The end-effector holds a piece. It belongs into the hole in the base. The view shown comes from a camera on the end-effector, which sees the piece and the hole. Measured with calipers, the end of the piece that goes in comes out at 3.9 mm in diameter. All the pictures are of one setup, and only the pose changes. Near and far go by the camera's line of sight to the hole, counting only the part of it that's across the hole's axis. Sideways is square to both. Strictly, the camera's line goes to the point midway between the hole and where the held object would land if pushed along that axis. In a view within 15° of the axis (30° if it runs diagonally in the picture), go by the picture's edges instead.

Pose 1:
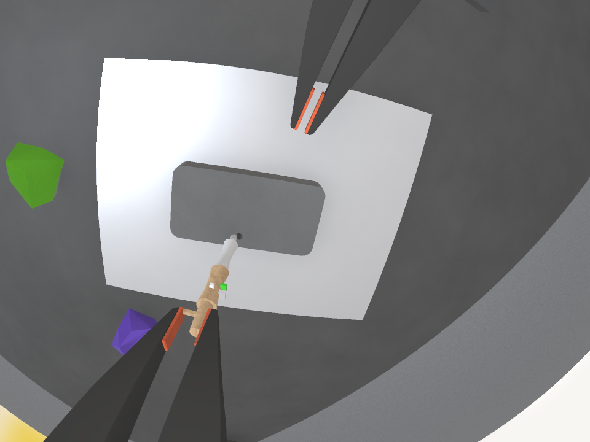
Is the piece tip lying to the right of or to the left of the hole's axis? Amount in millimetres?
2.8 mm left
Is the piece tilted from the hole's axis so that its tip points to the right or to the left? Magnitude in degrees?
6° right
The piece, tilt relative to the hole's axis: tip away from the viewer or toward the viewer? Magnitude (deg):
6° toward
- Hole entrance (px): (239, 236)
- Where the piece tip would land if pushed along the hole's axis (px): (234, 236)

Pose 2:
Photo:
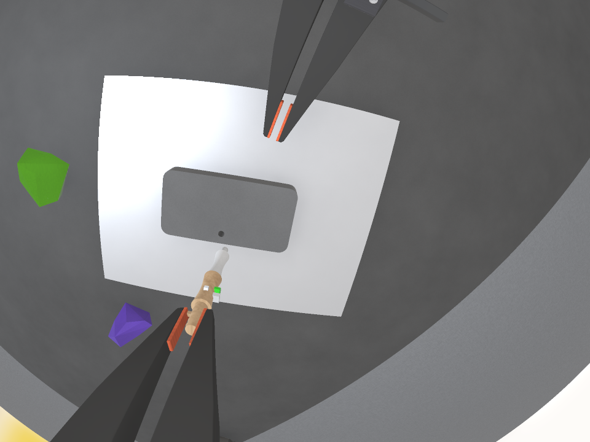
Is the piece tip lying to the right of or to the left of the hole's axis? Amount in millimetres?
5.9 mm right
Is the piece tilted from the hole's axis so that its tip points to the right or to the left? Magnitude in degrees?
3° right
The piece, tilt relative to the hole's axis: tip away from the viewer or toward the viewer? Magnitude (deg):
0°
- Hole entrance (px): (221, 233)
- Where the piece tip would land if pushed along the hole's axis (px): (229, 236)

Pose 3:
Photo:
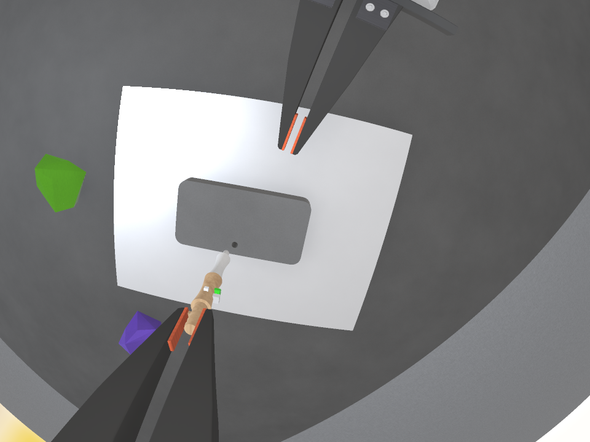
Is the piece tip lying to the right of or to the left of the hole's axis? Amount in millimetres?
2.8 mm left
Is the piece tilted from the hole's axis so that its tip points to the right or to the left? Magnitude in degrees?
0°
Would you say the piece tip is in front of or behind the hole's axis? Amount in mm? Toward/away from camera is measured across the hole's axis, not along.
1.5 mm in front
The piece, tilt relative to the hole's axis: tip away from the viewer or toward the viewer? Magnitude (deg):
0°
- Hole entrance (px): (234, 244)
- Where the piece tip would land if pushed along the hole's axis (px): (231, 241)

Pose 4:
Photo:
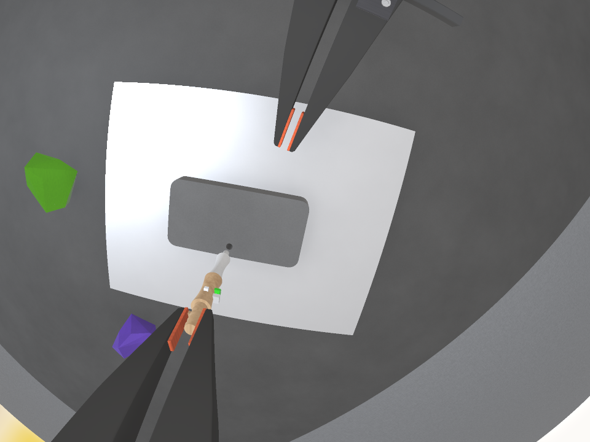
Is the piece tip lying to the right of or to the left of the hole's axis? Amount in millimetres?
0.0 mm
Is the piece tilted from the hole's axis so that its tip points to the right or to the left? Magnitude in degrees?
0°
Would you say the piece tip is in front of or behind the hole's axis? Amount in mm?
0.0 mm
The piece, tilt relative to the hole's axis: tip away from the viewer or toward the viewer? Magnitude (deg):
0°
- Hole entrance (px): (229, 246)
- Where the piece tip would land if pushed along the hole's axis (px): (229, 246)

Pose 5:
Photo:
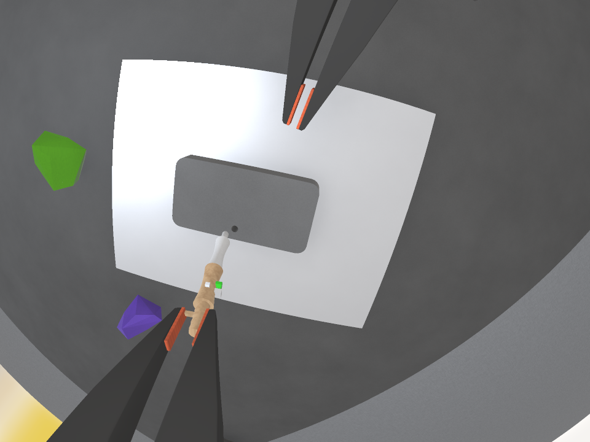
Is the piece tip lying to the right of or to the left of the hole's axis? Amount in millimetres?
3.6 mm left
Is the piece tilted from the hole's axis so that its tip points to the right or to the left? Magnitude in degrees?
5° left
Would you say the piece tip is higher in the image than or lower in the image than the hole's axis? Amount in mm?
0.2 mm higher
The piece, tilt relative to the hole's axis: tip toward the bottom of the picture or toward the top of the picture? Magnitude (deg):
9° up
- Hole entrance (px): (234, 228)
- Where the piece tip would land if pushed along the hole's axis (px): (229, 228)

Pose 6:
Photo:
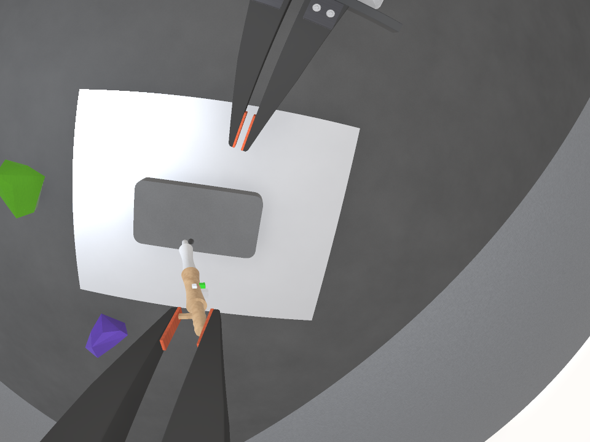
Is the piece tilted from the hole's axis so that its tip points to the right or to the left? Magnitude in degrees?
16° left
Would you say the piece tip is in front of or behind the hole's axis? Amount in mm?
9.3 mm in front
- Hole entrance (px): (191, 241)
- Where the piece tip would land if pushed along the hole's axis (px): (191, 228)

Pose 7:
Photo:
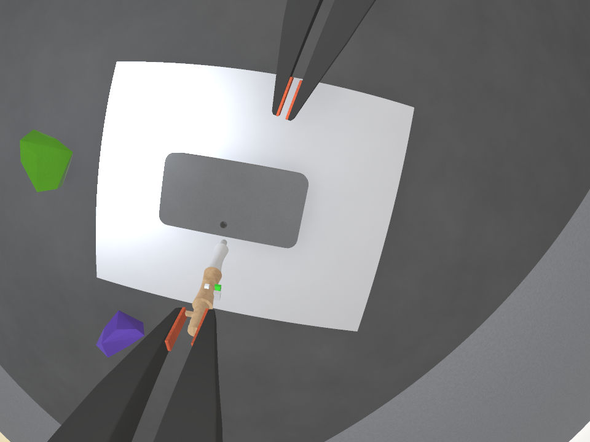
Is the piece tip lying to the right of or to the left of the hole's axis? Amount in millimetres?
0.1 mm right
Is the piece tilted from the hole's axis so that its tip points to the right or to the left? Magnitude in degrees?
1° left
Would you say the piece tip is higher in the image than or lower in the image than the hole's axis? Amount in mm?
10.4 mm lower
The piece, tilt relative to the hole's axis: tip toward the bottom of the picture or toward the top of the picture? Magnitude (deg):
12° up
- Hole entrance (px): (223, 224)
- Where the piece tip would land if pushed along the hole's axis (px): (224, 241)

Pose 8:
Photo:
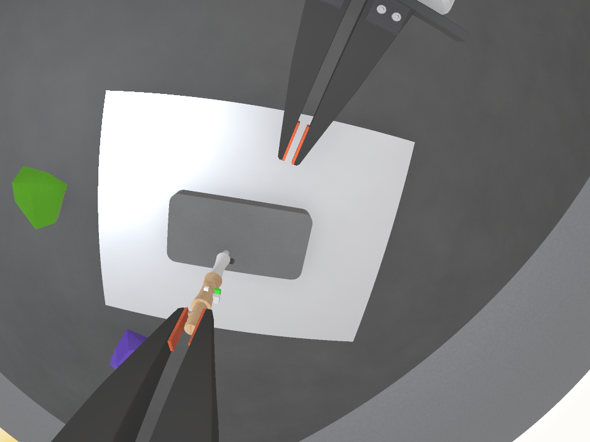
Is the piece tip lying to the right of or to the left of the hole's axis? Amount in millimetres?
4.6 mm left
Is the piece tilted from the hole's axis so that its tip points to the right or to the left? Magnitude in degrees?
4° right
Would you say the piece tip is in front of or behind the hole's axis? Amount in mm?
6.2 mm in front
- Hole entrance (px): (231, 261)
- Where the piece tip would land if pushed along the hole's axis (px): (226, 250)
